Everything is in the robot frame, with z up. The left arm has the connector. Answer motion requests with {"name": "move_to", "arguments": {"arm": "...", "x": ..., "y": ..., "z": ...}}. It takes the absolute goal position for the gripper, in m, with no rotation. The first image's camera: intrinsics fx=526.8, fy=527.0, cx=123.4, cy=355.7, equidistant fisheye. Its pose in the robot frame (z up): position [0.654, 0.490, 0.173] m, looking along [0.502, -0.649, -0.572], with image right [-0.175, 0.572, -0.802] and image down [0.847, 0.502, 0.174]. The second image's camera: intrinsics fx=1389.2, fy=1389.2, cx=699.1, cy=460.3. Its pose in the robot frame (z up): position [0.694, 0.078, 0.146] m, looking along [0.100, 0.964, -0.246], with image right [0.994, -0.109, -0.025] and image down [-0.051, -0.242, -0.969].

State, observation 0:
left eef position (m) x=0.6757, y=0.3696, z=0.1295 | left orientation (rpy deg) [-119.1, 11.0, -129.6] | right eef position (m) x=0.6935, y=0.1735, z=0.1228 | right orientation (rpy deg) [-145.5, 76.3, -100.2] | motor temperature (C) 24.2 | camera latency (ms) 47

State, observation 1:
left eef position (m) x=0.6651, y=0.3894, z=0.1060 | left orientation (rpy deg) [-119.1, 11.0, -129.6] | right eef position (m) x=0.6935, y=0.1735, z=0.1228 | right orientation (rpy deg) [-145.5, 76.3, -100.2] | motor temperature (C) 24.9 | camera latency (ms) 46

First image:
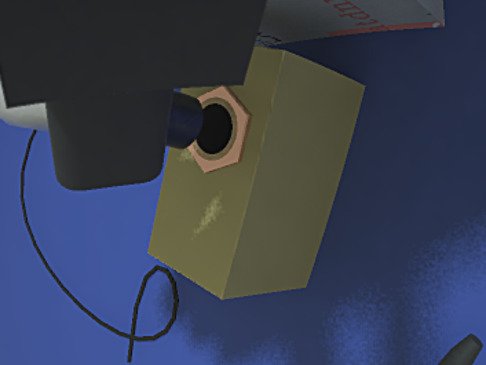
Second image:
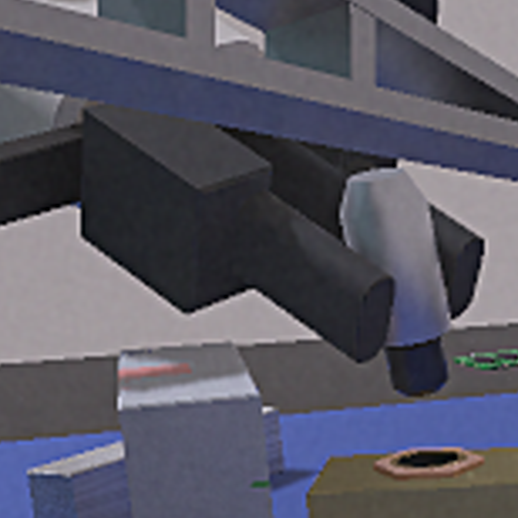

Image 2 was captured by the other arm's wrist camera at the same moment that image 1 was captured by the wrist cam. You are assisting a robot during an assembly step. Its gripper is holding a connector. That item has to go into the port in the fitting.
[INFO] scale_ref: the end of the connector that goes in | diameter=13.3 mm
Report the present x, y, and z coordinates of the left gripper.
x=0.6651, y=0.3894, z=0.1060
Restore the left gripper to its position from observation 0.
{"name": "move_to", "arguments": {"arm": "left", "x": 0.6757, "y": 0.3696, "z": 0.1295}}
